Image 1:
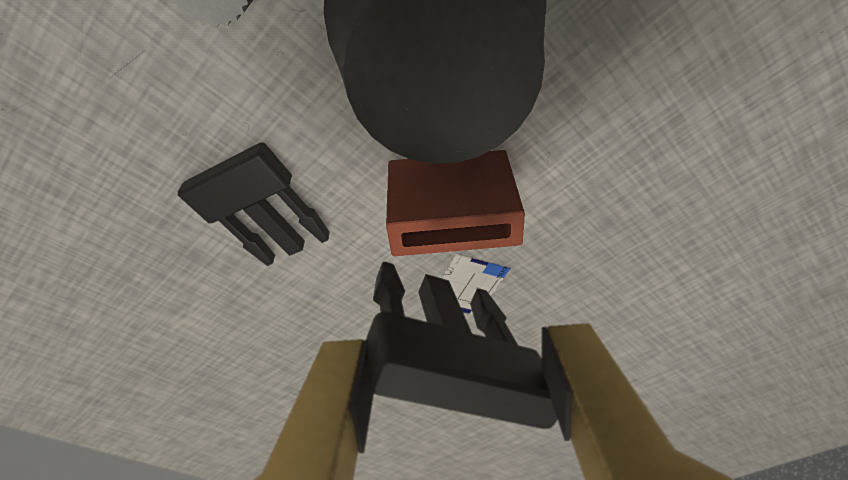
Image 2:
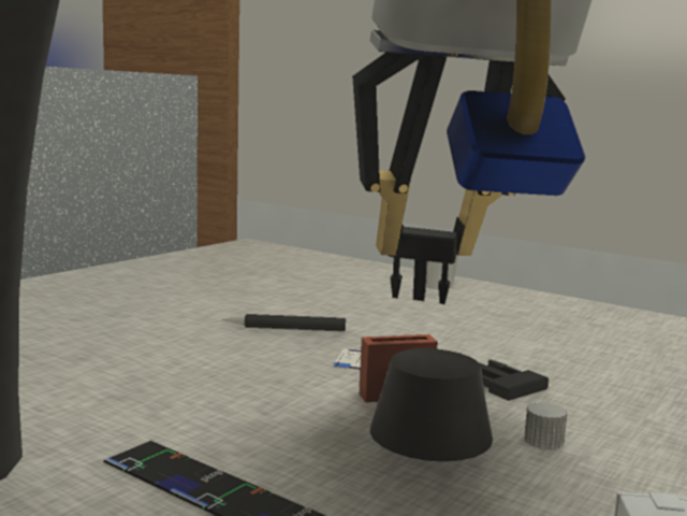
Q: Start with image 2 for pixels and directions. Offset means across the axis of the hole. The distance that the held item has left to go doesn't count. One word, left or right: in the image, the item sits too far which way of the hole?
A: right
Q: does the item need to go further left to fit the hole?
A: yes
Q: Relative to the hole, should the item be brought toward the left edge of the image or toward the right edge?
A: It should be brought toward the left edge.
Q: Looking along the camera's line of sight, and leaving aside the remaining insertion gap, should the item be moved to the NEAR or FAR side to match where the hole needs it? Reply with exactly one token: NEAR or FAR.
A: FAR
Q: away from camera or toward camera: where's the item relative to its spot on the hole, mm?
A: toward camera, 3.3 mm
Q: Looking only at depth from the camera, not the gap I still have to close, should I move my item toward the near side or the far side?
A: Toward the far side.
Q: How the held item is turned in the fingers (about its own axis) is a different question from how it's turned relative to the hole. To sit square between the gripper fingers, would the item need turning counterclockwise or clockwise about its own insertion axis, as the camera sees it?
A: Counterclockwise
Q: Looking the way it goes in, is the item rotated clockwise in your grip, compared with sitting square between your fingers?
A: Yes
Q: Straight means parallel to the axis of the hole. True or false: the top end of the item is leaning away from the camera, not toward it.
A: False
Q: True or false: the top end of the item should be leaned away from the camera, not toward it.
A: True
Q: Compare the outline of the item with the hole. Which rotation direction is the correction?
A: Counterclockwise
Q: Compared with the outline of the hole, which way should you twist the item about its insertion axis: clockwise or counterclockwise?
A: Twist it counterclockwise.
